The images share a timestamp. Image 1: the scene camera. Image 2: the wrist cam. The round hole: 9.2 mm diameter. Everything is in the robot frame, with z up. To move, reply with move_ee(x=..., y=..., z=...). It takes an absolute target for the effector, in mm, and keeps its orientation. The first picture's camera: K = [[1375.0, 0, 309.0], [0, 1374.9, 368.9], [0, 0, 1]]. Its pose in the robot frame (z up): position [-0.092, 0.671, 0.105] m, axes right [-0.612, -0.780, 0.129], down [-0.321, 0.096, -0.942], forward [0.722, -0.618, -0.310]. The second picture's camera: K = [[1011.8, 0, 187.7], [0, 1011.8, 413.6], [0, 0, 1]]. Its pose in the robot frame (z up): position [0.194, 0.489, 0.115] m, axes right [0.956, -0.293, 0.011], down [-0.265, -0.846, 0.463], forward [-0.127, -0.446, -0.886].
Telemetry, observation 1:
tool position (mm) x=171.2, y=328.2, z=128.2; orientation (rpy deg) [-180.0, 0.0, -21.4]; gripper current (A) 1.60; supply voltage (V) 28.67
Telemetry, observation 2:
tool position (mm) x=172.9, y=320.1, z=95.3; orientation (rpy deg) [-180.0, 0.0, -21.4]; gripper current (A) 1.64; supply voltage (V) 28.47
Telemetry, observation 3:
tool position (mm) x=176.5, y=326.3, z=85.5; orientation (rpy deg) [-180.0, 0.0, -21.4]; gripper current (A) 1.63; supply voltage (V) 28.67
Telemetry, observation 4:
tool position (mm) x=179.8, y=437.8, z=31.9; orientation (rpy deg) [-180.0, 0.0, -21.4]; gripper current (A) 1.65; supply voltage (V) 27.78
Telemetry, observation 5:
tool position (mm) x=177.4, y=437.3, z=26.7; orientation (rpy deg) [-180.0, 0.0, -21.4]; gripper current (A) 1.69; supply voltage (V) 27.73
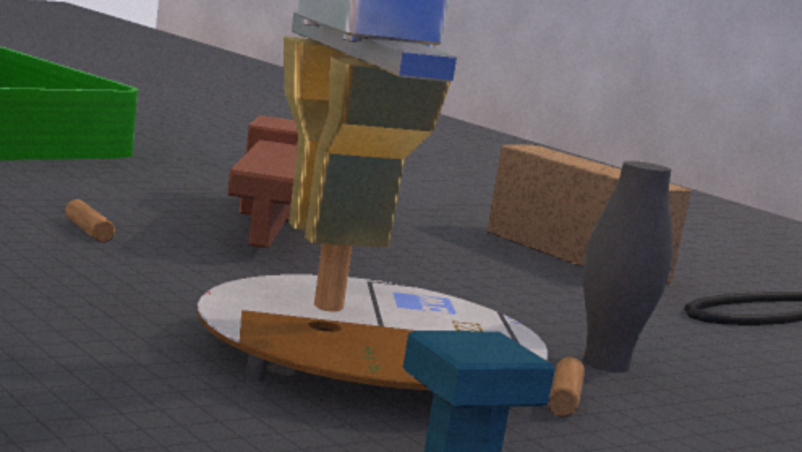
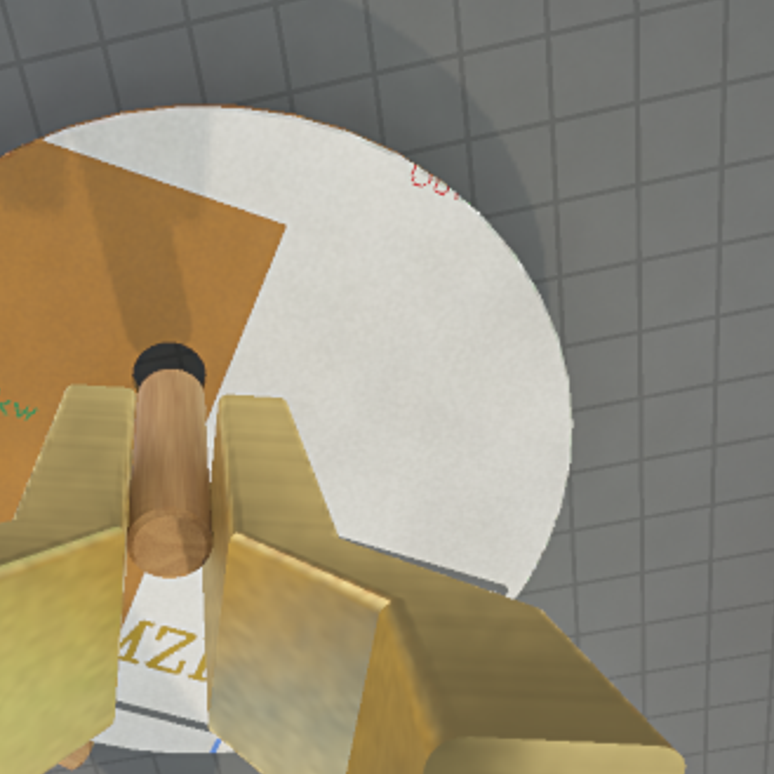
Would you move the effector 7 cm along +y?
move_ee(x=177.4, y=507.3, z=26.7)
